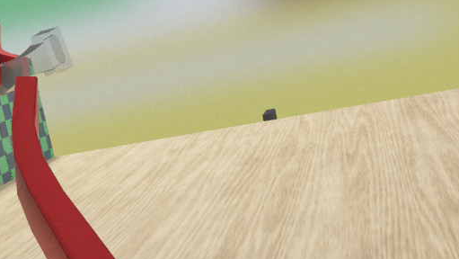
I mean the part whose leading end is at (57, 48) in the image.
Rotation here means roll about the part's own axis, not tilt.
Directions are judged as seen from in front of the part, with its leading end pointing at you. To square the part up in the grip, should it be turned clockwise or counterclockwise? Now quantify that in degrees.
6 degrees clockwise

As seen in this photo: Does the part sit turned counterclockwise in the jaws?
Yes
